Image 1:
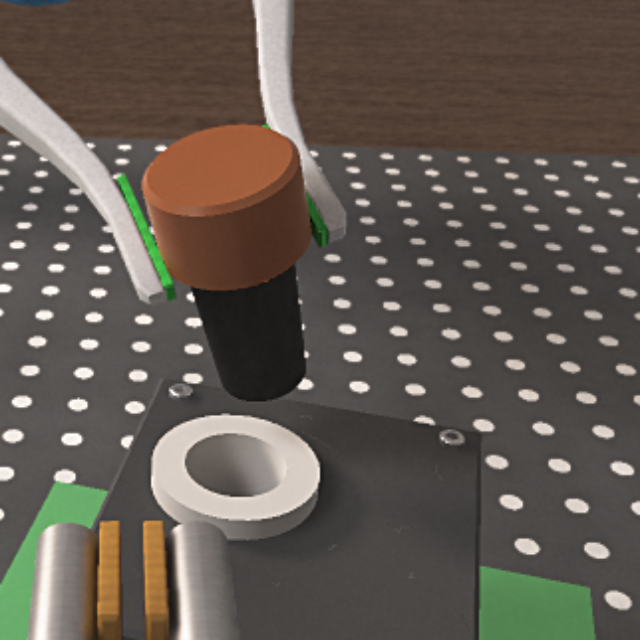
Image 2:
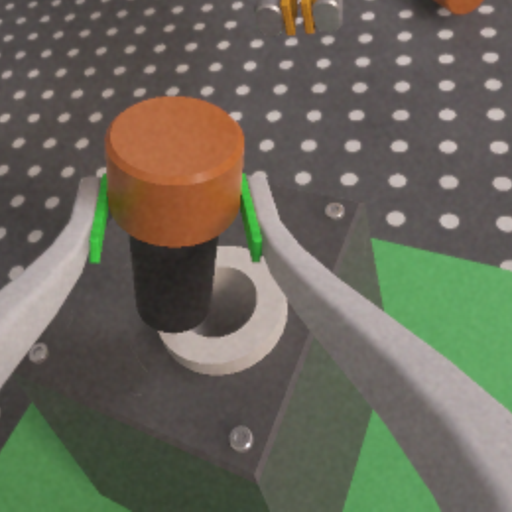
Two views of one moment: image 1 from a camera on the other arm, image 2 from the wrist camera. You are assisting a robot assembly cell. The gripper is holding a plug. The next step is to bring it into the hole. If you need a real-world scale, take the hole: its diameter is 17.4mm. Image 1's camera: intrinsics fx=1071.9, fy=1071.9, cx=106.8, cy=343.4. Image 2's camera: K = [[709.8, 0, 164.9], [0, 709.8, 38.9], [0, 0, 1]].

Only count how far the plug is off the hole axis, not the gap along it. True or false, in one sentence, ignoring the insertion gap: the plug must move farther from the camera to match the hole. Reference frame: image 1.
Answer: False, it must not move farther from the camera.
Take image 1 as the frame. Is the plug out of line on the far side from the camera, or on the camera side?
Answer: On the far side from the camera, 9.7 mm.
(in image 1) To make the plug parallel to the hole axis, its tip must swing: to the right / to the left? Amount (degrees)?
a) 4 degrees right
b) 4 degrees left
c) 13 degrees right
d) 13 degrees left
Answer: d
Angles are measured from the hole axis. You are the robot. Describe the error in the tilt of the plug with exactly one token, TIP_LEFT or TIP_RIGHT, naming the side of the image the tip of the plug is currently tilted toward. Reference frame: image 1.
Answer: TIP_RIGHT
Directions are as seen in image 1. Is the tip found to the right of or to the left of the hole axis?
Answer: right
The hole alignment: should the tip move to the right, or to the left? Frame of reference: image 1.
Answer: left
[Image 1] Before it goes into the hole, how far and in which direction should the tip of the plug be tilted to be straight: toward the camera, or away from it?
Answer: 10° toward the camera
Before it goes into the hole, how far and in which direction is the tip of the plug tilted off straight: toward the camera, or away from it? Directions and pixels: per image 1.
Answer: 10° away from the camera
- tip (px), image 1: (262, 371)
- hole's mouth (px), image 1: (235, 464)
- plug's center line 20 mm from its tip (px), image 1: (243, 280)
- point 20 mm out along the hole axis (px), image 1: (244, 367)
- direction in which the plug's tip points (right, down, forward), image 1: [0.25, 0.74, 0.62]
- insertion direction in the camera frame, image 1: [0.00, 0.85, 0.53]
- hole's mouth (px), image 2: (217, 300)
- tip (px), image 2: (173, 301)
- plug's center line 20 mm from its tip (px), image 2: (173, 228)
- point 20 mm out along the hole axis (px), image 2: (194, 242)
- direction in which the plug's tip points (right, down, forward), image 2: [0.00, 0.86, 0.51]
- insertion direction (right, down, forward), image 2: [0.27, 0.79, 0.55]
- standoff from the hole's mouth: 13.2 mm
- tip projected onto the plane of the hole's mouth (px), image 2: (189, 338)
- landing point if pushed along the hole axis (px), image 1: (256, 432)
